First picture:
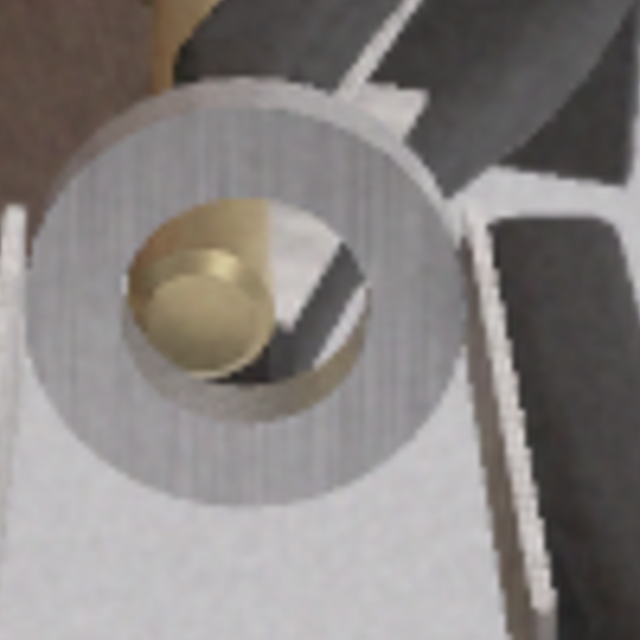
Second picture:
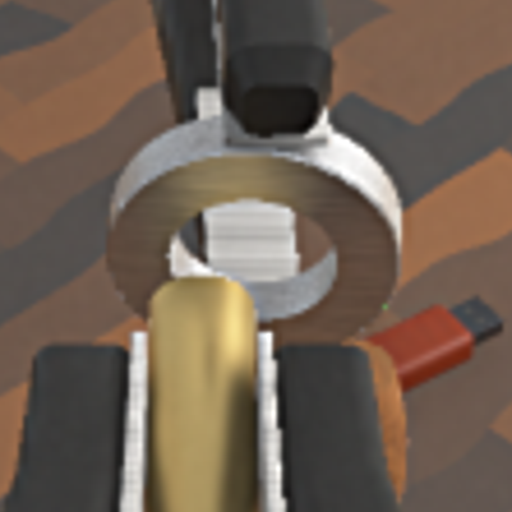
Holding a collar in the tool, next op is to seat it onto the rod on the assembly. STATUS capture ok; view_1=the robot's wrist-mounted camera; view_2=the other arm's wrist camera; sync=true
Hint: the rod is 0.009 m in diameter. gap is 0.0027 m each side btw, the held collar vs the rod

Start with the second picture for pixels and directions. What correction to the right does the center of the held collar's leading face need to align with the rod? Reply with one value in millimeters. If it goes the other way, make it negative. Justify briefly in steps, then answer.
Leading end at (253, 262), rod at (201, 301)
Gap along the axis ≈ 2.0 mm
Pushed straight on, it lands at (253, 279)
Its miss has a component of 51.9 px to the right
Scale that way ≈ 11.79 px/mm
Offset = 51.9 / 11.79 = 4.4 mm
Answer: -4.4
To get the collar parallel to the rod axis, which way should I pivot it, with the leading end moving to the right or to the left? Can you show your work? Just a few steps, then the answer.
Leading end at (253, 262)
10 mm back along its center line: (259, 183)
If it were straight, that would be at (250, 181)
The difference has a component of 8.3 px to the right
At about 11.23 px/mm, that's 8.3 / 11.23 = 0.7 mm
Its rear end leans asin(0.7 / 10) = 4° that way, so its leading end points to the left
Answer: right
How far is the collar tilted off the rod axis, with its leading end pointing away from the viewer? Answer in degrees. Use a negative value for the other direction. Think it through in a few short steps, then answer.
Leading end at (253, 262)
10 mm back along its center line: (259, 183)
If it were straight, that would be at (250, 181)
The difference has a component of 1.5 px away from the viewer
At about 8.15 px/mm, that's 1.5 / 8.15 = 0.2 mm
Its rear end leans asin(0.2 / 10) = 1° that way, so its leading end points toward the viewer
Answer: -1
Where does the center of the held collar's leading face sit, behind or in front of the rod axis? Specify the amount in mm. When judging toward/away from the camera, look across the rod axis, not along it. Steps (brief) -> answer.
The second picture: leading end at (253, 262), rod at (201, 301)
The first picture: leading end at (245, 277), rod at (199, 323)
Let g be the gap along the axis, d the offset away from the second picture's camera, and s the offset to the right in the second picture
s ≈ 4.4 mm
In the second picture it looks 3.3 mm out along the axis: 0.73 g - 0.68 d + 0.01 s = 3.3
In the first picture it looks 2.6 mm across the axis (right is positive): -1.0 d = 2.6
Solving: g = 2.0 mm, d = -2.6 mm
Answer: 2.6 mm in front
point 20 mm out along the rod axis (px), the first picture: (192, 517)
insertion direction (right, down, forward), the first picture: [-0.02, -0.39, 0.92]
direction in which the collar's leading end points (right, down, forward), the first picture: [-0.01, -0.32, 0.95]
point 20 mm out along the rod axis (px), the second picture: (201, 143)
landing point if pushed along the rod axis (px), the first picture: (246, 260)
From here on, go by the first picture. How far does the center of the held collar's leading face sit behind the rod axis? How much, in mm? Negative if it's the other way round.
-4.4
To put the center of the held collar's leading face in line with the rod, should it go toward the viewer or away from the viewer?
away
